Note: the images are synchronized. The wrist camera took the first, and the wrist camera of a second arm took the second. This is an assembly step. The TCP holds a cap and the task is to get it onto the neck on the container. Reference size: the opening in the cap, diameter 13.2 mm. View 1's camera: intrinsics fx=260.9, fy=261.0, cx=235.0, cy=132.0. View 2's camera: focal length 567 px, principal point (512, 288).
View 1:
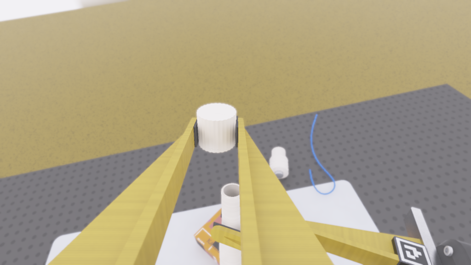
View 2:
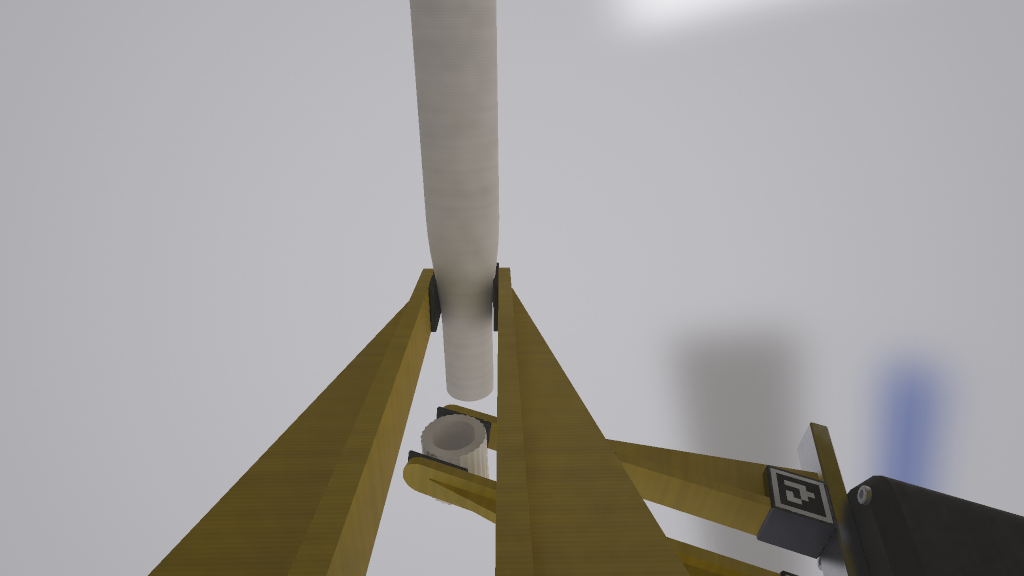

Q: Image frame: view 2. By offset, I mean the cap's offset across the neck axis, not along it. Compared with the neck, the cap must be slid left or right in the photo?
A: Right
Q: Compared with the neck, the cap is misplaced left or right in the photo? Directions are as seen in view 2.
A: Left
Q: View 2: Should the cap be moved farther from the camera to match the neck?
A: No
